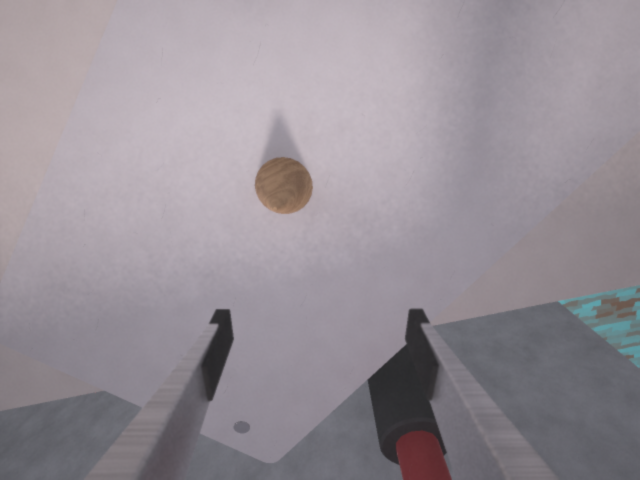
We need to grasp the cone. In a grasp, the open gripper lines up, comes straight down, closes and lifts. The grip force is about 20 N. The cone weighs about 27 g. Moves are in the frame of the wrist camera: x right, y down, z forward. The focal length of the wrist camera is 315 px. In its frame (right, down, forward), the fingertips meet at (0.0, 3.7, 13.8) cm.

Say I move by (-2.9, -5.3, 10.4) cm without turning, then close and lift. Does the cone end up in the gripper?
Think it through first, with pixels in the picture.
Open fingertips: (232, 219) and (331, 219)
Their height above the table: 4.4 cm
Way in: clear.
The fingers overlap it by 0.4 cm from their tips.
They only catch its edge, so the first finger pushes it aside.
Answer: No

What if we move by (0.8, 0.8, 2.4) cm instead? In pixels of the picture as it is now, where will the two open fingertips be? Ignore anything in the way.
(261, 327) and (409, 327)

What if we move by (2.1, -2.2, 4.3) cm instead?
(289, 265) and (421, 265)

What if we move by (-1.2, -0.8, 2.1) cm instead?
(220, 297) and (371, 297)

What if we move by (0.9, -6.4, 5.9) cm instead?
(273, 196) and (395, 196)

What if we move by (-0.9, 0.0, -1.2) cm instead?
(200, 332) and (391, 332)

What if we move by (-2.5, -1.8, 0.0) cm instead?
(175, 284) and (350, 284)

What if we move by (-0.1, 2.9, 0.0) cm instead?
(229, 390) and (403, 389)
